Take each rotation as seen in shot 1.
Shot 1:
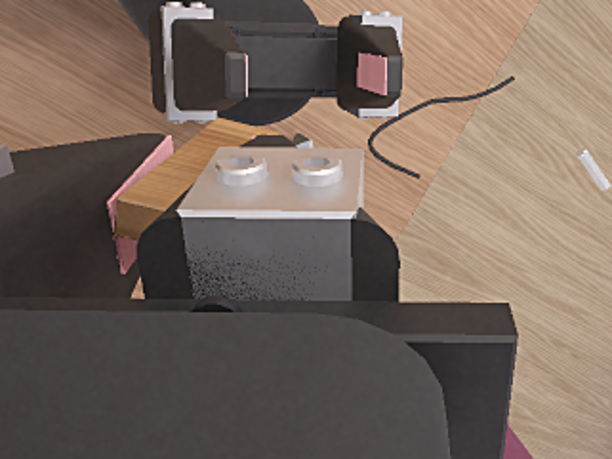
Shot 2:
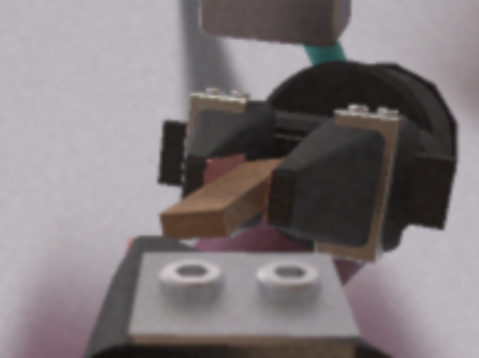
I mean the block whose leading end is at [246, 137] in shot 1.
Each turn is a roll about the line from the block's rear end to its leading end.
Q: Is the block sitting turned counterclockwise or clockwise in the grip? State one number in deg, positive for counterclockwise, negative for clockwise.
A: -14
